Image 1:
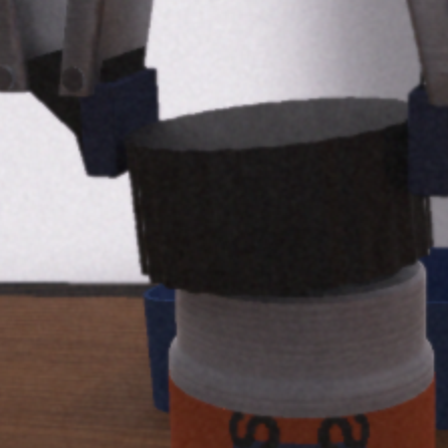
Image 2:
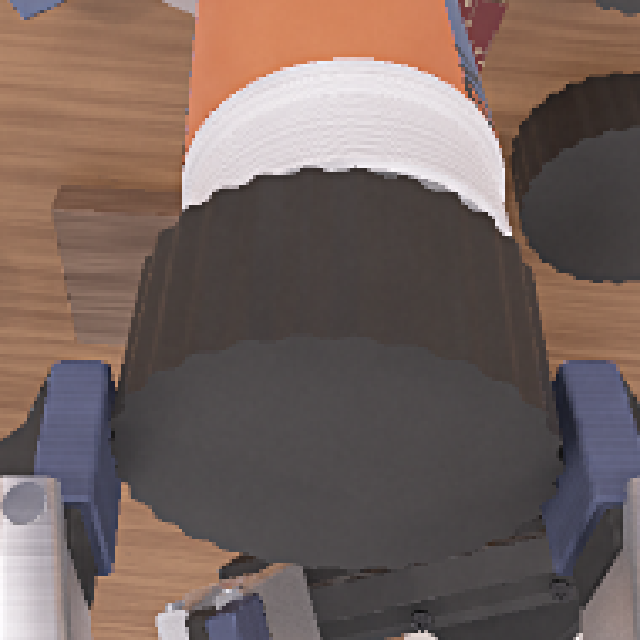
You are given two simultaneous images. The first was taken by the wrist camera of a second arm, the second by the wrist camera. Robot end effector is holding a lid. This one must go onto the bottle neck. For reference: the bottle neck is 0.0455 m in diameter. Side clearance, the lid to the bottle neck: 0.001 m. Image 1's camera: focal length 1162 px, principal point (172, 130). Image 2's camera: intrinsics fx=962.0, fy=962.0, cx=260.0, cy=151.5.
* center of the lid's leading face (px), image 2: (334, 307)
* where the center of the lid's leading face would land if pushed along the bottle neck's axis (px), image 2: (333, 294)

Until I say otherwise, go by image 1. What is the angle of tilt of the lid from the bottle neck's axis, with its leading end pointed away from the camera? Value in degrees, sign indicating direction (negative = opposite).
0.7

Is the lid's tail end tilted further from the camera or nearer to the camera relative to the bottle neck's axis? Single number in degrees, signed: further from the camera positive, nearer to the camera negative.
-0.7
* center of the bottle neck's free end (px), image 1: (298, 263)
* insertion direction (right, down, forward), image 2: [0.00, -0.65, 0.76]
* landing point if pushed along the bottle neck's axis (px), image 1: (284, 264)
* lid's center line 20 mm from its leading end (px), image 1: (273, 143)

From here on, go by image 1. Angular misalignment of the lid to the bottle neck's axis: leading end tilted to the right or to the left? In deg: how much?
right, 4.8°
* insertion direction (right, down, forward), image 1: [0.03, 0.99, 0.15]
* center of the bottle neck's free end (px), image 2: (350, 287)
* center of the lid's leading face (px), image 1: (284, 251)
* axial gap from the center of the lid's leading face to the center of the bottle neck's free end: 2.4 mm

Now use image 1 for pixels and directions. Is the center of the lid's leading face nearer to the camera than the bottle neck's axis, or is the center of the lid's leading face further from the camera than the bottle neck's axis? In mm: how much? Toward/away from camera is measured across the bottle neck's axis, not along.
nearer, 0.7 mm
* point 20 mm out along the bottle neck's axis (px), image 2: (361, 412)
